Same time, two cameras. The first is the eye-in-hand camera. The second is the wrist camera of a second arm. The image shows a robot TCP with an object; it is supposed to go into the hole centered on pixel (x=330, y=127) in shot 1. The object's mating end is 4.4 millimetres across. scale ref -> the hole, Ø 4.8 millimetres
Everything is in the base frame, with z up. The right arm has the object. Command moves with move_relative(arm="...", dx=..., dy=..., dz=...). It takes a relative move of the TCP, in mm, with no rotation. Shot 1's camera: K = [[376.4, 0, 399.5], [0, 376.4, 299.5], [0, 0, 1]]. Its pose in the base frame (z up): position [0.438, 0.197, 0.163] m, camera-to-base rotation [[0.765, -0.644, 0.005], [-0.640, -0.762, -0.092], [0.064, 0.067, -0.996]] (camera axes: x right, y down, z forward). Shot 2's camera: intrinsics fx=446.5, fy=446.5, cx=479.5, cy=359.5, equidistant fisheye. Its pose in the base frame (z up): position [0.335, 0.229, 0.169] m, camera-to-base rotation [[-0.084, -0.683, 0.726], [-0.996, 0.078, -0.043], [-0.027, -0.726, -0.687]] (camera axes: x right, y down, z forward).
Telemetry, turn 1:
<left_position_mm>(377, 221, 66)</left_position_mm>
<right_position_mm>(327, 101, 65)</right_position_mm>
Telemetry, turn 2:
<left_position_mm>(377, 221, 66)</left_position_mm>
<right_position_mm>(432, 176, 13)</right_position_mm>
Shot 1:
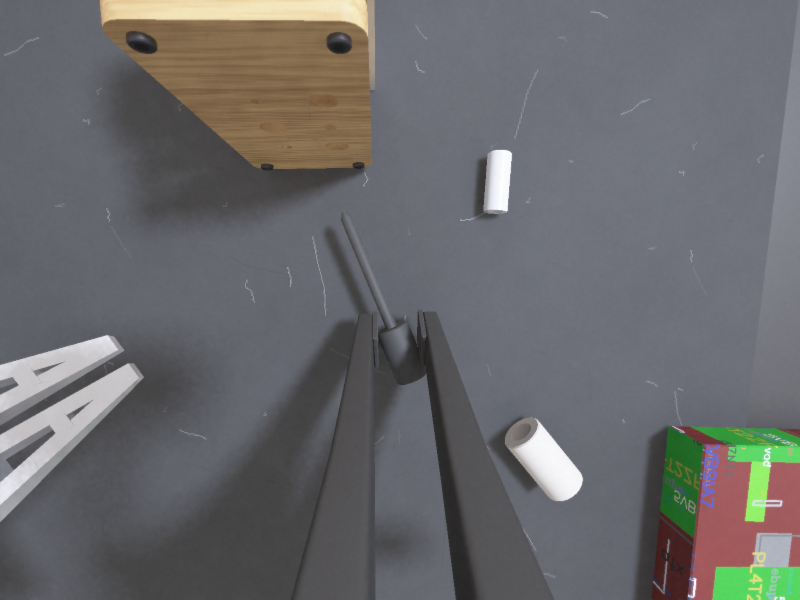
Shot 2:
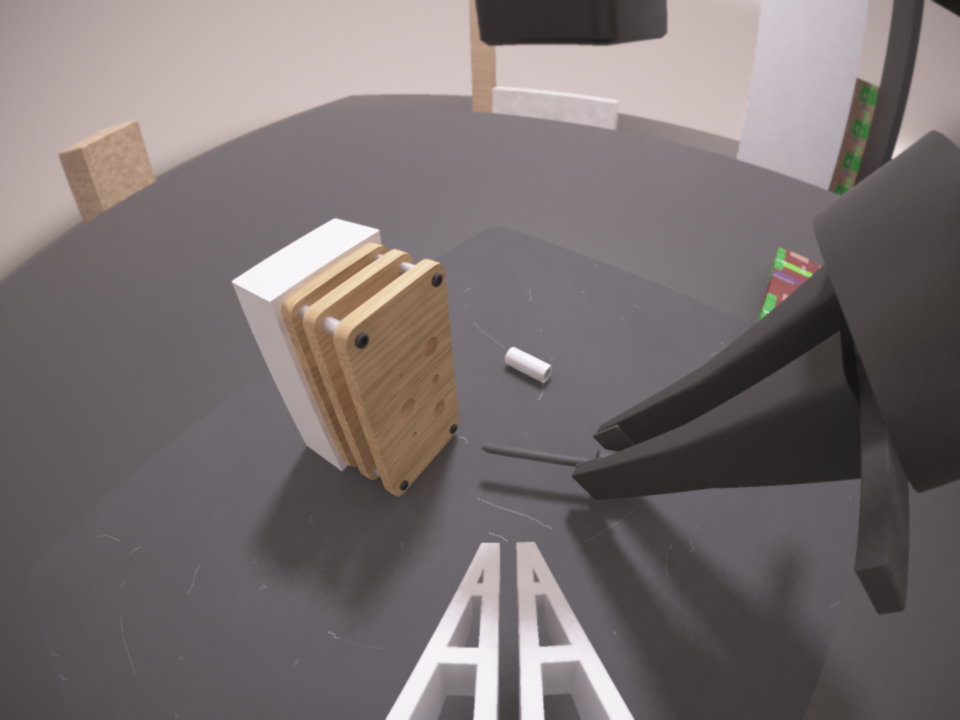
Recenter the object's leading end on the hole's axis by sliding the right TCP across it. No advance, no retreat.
move_relative(arm="right", dx=0, dy=0, dz=30)

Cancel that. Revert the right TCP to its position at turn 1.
move_relative(arm="right", dx=-105, dy=-75, dz=52)

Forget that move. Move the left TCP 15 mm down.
move_relative(arm="left", dx=0, dy=0, dz=-15)
